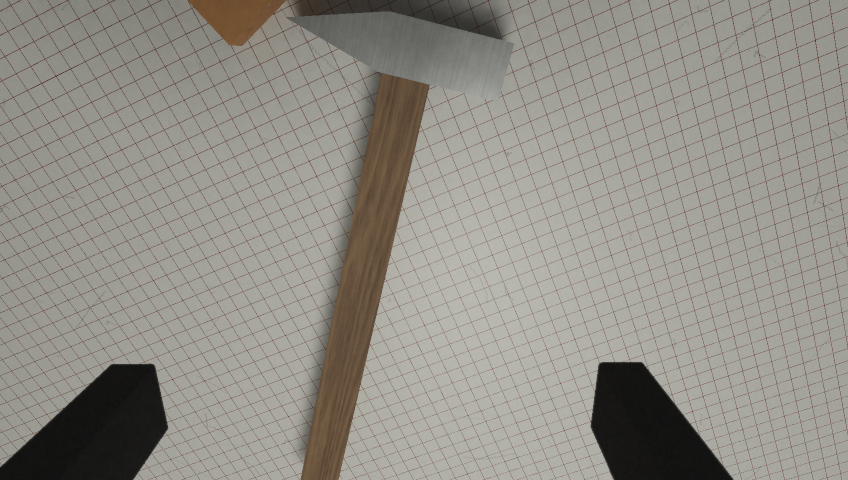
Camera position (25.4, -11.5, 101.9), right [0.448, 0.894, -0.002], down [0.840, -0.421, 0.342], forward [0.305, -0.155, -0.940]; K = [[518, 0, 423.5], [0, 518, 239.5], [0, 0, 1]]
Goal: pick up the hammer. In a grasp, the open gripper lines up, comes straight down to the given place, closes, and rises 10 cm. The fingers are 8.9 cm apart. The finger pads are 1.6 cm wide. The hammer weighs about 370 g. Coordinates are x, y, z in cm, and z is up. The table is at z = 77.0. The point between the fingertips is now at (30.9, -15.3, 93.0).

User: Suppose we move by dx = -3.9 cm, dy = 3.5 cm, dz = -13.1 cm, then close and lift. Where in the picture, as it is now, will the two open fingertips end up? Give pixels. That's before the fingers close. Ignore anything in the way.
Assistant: (325, 94) and (542, 93)

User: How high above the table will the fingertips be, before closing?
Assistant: 2.8 cm

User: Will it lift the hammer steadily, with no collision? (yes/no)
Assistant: no

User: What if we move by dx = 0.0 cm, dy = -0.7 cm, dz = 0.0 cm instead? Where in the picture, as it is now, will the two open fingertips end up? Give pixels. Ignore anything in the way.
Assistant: (135, 409) and (563, 408)

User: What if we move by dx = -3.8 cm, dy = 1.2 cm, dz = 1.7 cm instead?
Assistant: (17, 247) and (612, 245)

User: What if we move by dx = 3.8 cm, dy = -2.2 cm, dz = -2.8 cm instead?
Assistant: (227, 465) and (538, 464)

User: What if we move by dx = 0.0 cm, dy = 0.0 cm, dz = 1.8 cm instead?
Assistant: (112, 462) and (626, 460)

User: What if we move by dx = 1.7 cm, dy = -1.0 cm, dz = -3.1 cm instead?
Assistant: (223, 385) and (546, 384)

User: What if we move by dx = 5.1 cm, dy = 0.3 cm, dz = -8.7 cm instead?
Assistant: (350, 352) and (577, 351)

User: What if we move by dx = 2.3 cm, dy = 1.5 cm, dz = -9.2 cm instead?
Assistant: (345, 277) and (578, 276)

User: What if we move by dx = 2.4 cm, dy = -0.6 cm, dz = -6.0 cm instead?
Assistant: (278, 345) and (547, 344)
